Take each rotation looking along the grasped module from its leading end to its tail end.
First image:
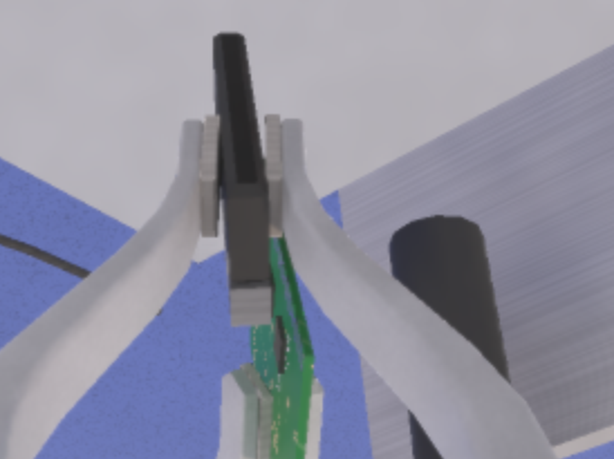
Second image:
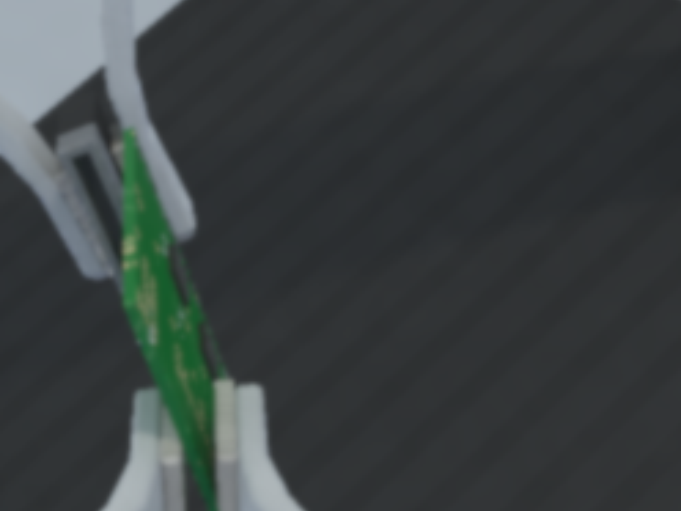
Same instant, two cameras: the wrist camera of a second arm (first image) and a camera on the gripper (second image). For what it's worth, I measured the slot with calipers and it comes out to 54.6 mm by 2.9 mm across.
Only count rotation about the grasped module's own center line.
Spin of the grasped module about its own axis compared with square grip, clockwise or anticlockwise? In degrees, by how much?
15° clockwise
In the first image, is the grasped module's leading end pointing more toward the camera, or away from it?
Toward
